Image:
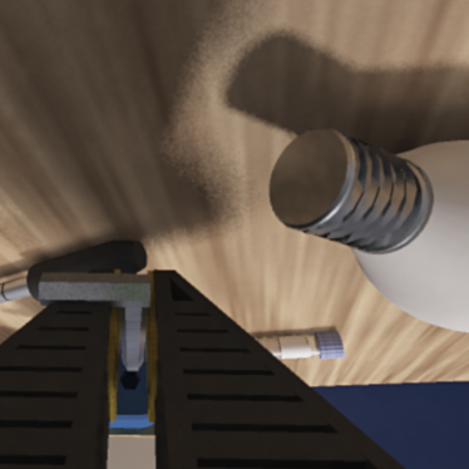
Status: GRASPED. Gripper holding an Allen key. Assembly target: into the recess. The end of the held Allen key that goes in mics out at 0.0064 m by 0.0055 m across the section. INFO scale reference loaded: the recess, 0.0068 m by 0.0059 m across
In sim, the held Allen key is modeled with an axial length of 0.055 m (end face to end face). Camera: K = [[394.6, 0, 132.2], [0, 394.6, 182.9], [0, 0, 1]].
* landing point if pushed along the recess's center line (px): (132, 373)
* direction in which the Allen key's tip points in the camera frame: [0.00, 0.62, 0.78]
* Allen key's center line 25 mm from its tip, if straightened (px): (133, 334)
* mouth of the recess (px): (130, 379)
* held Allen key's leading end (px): (132, 361)

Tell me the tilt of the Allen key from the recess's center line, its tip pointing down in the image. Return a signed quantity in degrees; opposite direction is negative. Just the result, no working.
0.4
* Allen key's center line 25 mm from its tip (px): (133, 334)

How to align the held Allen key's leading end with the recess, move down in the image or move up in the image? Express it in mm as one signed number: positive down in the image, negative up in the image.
2

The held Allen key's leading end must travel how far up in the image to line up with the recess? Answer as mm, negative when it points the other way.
-2
